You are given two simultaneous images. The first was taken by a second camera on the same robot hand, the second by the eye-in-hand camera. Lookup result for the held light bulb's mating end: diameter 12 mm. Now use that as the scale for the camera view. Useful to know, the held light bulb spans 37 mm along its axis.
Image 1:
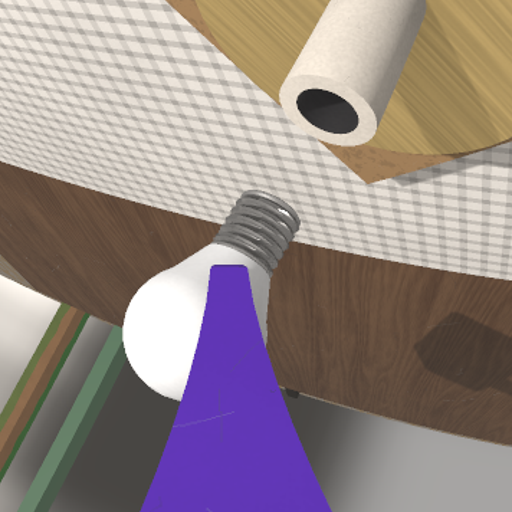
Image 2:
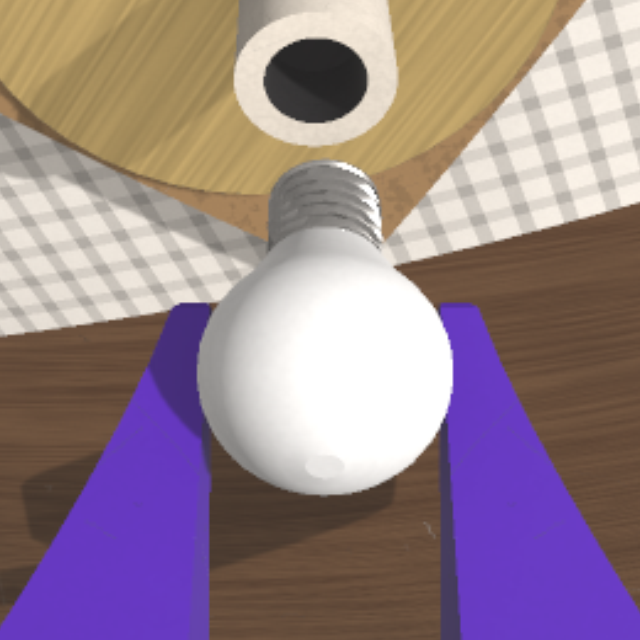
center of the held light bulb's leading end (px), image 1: [271, 209]
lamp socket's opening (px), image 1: [327, 112]
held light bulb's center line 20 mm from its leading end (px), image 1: [213, 303]
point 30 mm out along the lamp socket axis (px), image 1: [259, 239]
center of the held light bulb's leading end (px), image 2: [324, 200]
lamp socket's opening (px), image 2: [315, 81]
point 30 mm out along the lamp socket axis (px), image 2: [321, 242]
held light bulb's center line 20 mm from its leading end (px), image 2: [324, 328]
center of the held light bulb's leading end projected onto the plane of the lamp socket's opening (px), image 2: [319, 76]
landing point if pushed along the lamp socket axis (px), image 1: [324, 109]

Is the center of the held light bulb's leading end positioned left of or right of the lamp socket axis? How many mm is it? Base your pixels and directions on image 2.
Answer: 0.5 mm right

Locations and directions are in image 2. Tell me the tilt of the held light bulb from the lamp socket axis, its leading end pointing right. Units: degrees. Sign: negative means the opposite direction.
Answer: 1.5

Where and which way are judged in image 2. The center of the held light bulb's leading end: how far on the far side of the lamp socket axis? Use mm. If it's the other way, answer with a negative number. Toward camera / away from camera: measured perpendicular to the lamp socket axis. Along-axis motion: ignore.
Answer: -0.7

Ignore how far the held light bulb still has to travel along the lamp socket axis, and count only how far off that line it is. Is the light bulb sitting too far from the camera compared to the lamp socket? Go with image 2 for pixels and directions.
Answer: No

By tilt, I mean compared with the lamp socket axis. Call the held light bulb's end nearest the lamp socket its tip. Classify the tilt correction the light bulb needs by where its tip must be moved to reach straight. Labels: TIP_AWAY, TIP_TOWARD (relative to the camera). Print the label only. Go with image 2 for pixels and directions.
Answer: TIP_TOWARD

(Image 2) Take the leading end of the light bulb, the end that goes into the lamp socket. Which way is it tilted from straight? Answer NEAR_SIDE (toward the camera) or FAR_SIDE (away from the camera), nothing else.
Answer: FAR_SIDE
